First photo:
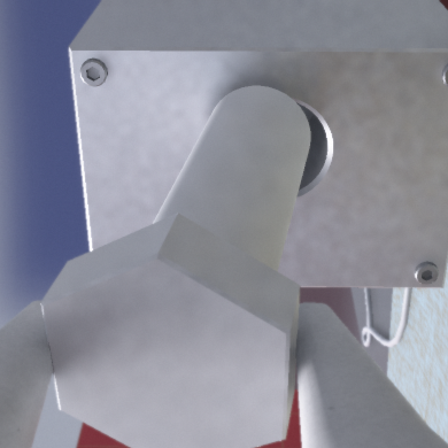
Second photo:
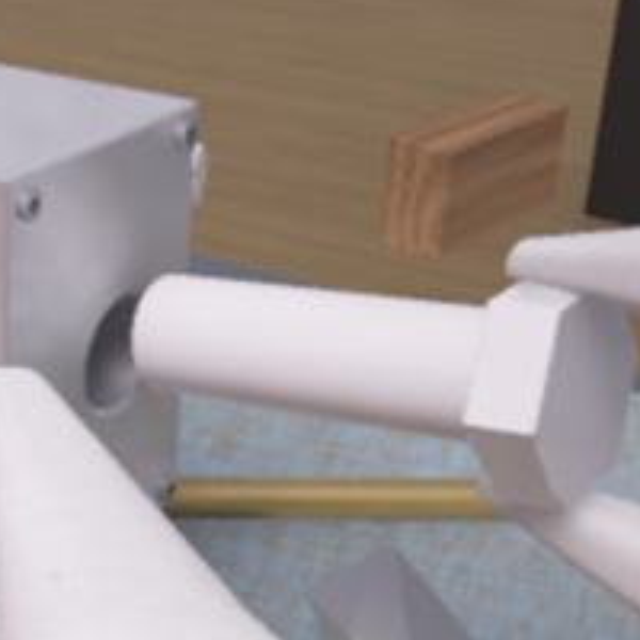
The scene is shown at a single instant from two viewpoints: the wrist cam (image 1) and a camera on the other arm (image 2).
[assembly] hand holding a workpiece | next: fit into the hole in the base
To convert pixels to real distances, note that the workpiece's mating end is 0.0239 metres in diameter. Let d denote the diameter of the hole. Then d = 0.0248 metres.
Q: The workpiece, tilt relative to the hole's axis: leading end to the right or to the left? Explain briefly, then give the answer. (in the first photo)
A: Leading end at [259, 135]
50 mm back along its center line: [214, 249]
If it were straight, that would be at [261, 238]
The difference has a component of 48.2 px to the left
At about 5.6 px/mm, that's 48.2 / 5.6 = 8.6 mm
Its back end leans asin(8.6 / 50) = 10° that way, so its leading end points to the right
Answer: Right
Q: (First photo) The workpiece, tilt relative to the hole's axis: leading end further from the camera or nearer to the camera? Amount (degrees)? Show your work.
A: Leading end at [259, 135]
50 mm back along its center line: [214, 249]
If it were straight, that would be at [261, 238]
The difference has a component of 10.2 px further from the camera
At about 4.92 px/mm, that's 10.2 / 4.92 = 2.1 mm
Its back end leans asin(2.1 / 50) = 2° that way, so its leading end points nearer to the camera
Answer: 2° nearer
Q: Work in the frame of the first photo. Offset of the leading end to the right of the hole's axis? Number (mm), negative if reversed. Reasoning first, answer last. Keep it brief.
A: Leading end at [259, 135], hole at [277, 150]
Gap along the axis ≈ 6.7 mm
Pushed straight in, it lands at [258, 125]
Its miss has a component of 16.9 px to the left
Scale that way ≈ 4.18 px/mm
Offset = 16.9 / 4.18 = 4.0 mm
Answer: -4.0
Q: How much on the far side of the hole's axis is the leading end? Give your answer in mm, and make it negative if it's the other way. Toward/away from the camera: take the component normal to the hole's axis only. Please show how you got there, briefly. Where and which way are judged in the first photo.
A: The first photo: leading end at [259, 135], hole at [277, 150]
The second photo: leading end at [168, 332], hole at [122, 354]
Let g be the gap along the axis, d the offset away from the first photo's camera, and s the offset to the right in the first photo
s ≈ -4.0 mm
In the first photo it looks -3.8 mm out along the axis: 0.38 g + 0.93 d + 0.03 s = -3.8
In the second photo it looks 7.5 mm out along the axis: 0.87 g - 0.41 d + 0.27 s = 7.5
Solving: g = 6.7 mm, d = -6.7 mm
Answer: -6.7
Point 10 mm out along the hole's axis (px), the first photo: [278, 167]
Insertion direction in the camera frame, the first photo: [0.02, -0.52, 0.85]
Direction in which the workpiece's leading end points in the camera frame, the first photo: [0.19, -0.56, 0.81]
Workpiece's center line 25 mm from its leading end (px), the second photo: [274, 347]
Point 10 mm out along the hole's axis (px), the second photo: [163, 367]
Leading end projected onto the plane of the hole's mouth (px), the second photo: [140, 324]
